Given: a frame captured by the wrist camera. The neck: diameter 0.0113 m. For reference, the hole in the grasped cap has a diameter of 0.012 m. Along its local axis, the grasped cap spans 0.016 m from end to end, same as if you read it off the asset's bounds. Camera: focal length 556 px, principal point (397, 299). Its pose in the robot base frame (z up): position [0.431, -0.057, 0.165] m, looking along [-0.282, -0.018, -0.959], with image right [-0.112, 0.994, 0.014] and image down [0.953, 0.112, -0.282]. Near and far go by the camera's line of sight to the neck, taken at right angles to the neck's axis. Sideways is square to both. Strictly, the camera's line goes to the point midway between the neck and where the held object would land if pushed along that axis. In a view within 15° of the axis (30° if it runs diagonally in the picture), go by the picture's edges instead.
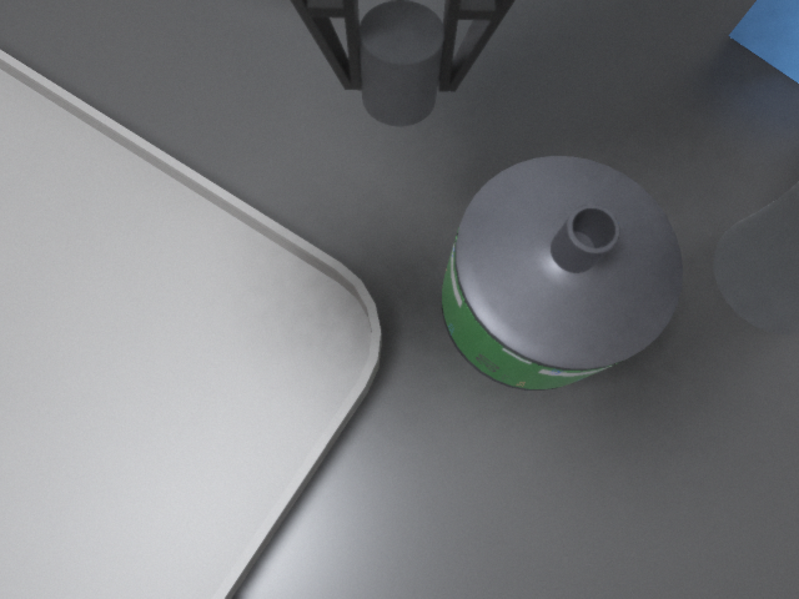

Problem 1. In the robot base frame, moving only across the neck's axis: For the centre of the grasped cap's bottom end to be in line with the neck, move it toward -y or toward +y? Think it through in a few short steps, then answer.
Move to the right ≈ 47.0 mm, along [0.25, 0.97, 0.00]
Move away from the viewer ≈ -6.8 mm, along [-0.97, 0.25, 0.00]
y: 47.0 × 0.97 + -6.8 × 0.25 = 43.9 mm
So: +y

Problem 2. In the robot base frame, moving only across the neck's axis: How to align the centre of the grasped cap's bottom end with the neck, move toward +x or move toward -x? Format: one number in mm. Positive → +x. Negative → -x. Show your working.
Move to the right ≈ 47.0 mm, along [0.25, 0.97, 0.00]
Move away from the viewer ≈ -6.8 mm, along [-0.97, 0.25, 0.00]
x: 47.0 × 0.25 + -6.8 × -0.97 = 18.3 mm
So: 18.3

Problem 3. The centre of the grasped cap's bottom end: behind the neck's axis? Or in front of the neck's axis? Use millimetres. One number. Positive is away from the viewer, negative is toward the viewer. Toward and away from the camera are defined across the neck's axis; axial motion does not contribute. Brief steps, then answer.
Lower end at (399, 97), neck at (593, 227)
Gap along the axis ≈ 12.0 mm
Pushed straight on, it lands at (398, 131)
Its miss has a component of 28.0 px away from the viewer
Scale that way ≈ 4.1 px/mm
Offset = 28.0 / 4.1 = 6.8 mm
So: 6.8

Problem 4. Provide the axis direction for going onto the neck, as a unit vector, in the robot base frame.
[0.00, 0.00, -1.00]

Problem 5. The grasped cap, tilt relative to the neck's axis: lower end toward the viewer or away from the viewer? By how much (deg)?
Toward, 5°

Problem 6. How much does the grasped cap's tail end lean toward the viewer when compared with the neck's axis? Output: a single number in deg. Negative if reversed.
-5

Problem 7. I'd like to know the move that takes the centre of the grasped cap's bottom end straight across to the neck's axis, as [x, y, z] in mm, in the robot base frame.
[18.2, 43.9, 0.0]

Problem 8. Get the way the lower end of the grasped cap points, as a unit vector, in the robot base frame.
[0.09, 0.00, -1.00]
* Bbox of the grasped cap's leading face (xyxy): [362, 68, 435, 127]
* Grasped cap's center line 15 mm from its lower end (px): (401, 37)
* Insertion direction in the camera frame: [-0.01, 0.28, 0.96]
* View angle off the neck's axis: 31°
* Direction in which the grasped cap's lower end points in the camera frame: [-0.03, 0.37, 0.93]
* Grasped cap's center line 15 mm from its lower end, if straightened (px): (400, 43)
